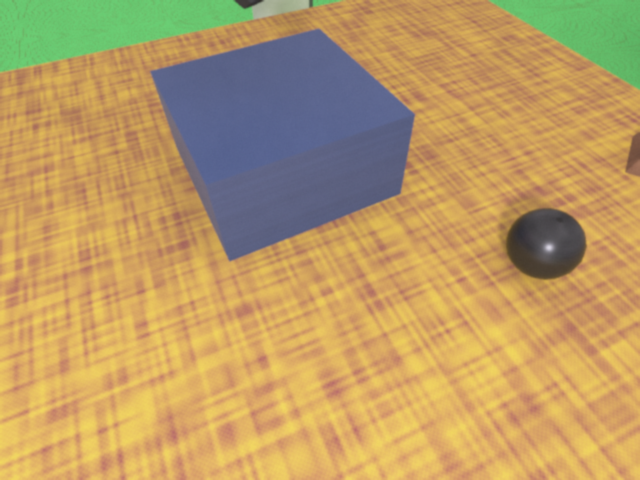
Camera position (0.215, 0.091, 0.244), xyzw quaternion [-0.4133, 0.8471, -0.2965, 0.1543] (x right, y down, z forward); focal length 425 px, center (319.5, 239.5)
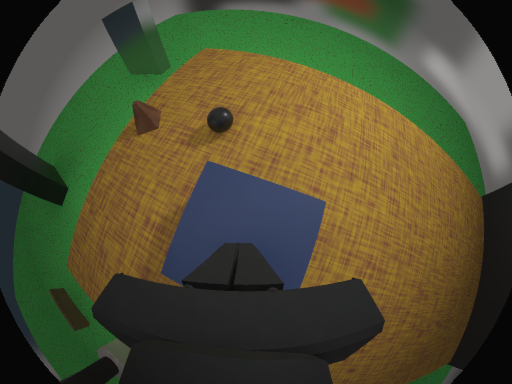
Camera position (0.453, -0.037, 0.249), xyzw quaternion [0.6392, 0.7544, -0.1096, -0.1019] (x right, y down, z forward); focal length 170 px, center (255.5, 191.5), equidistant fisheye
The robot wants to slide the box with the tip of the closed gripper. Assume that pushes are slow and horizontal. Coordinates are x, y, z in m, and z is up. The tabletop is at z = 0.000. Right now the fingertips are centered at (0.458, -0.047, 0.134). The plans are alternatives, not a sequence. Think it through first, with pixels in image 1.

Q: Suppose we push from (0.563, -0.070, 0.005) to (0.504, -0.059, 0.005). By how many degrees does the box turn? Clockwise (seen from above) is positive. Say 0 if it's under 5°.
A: Center of mass: (278, 134)
Path: (238, 99) to (260, 132)
Looking along the push, its line passes 0.001 m left of the center of mass.
That leaves almost no lever to turn it.
Answer: 0

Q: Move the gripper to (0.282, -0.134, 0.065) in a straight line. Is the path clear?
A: Path of the gripper's tip: (258, 2) to (550, 178)
Height above the table: 0.134 m to 0.065 m
Nothing is in the way.
Answer: Yes

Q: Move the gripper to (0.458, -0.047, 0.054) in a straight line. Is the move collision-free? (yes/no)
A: Path of the gripper's tip: (258, 2) to (271, 114)
Height above the table: 0.134 m to 0.054 m
After 0.058 m, a finger hits the box at (266, 88).
Answer: no
